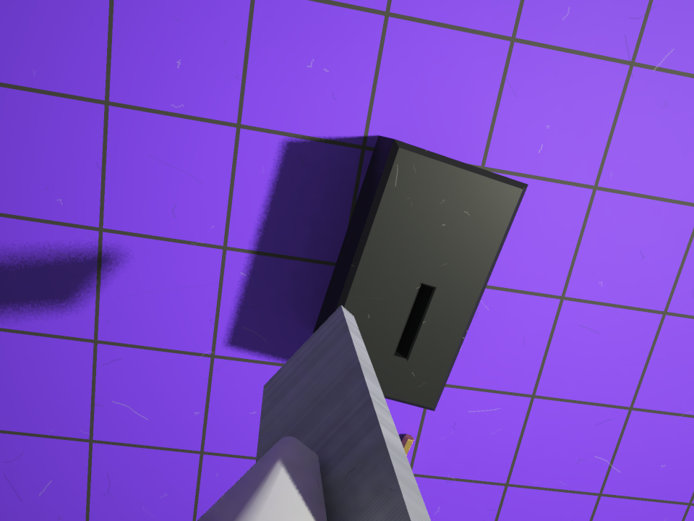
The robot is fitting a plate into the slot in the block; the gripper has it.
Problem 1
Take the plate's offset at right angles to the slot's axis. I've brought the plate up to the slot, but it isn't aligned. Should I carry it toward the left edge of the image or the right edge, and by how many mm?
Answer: The right edge, 30.2 mm
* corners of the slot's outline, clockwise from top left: (421, 284), (434, 288), (406, 359), (394, 356)
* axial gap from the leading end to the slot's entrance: 45.5 mm
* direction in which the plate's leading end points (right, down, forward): [-0.11, -0.22, 0.97]
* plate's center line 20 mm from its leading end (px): (312, 392)
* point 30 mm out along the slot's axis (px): (434, 366)
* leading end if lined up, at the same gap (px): (449, 396)
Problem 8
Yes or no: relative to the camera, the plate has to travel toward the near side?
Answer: No
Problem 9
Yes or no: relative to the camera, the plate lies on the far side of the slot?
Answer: No
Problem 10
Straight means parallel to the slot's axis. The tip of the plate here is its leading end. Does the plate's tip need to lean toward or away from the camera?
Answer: It needs to lean toward the camera.
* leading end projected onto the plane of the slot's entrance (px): (310, 287)
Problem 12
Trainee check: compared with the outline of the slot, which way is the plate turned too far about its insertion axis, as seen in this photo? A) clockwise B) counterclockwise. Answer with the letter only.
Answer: A
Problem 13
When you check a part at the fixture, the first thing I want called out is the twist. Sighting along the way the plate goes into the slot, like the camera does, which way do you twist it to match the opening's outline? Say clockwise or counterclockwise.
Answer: counterclockwise
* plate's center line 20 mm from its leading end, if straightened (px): (306, 397)
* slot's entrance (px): (413, 322)
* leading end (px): (308, 350)
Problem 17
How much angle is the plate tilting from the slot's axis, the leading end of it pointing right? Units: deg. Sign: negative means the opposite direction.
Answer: -3.7
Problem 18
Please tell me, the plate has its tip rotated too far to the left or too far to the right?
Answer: Too far to the left.
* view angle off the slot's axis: 25.7 deg
